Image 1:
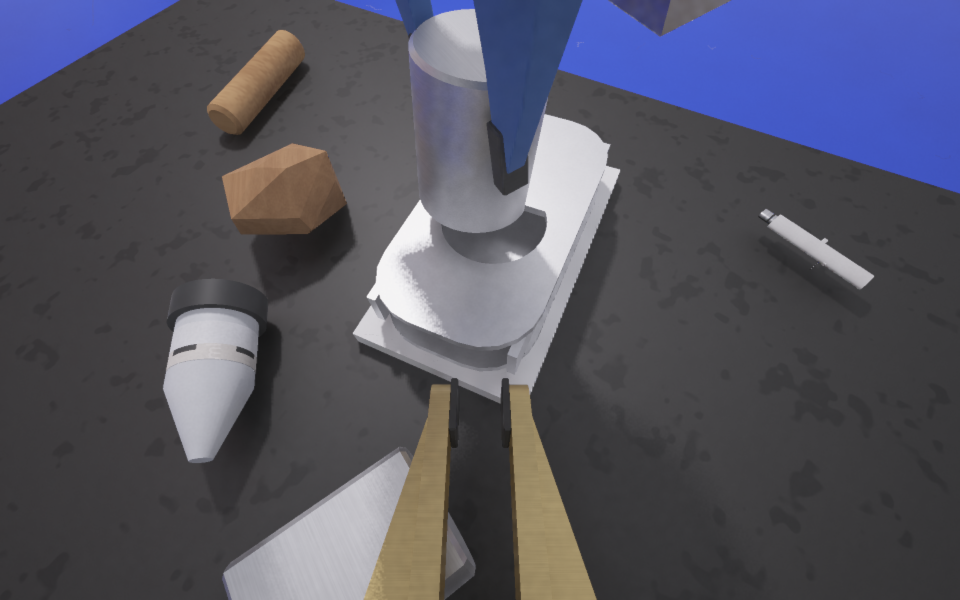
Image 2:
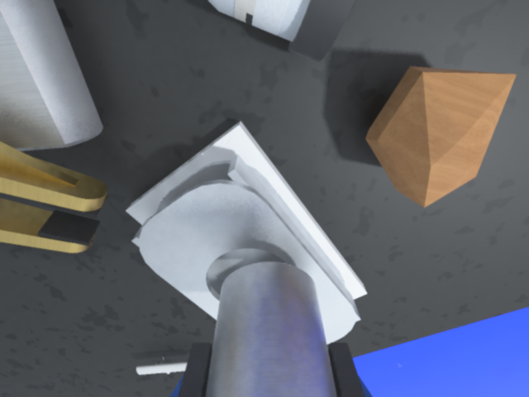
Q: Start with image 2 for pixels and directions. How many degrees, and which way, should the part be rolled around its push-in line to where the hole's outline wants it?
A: 36° counterclockwise.
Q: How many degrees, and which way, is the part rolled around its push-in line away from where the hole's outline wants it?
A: 36° clockwise.
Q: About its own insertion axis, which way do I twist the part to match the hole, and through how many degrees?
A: Counterclockwise, through 36 degrees.
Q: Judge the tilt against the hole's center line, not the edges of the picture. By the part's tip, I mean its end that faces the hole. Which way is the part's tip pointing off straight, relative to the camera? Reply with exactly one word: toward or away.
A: toward
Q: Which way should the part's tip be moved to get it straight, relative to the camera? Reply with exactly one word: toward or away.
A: away
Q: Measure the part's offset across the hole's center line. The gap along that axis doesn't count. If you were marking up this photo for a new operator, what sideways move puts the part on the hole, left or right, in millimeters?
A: Left, 8 mm
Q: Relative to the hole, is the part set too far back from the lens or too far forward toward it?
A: Too far forward toward the lens, 3 mm.
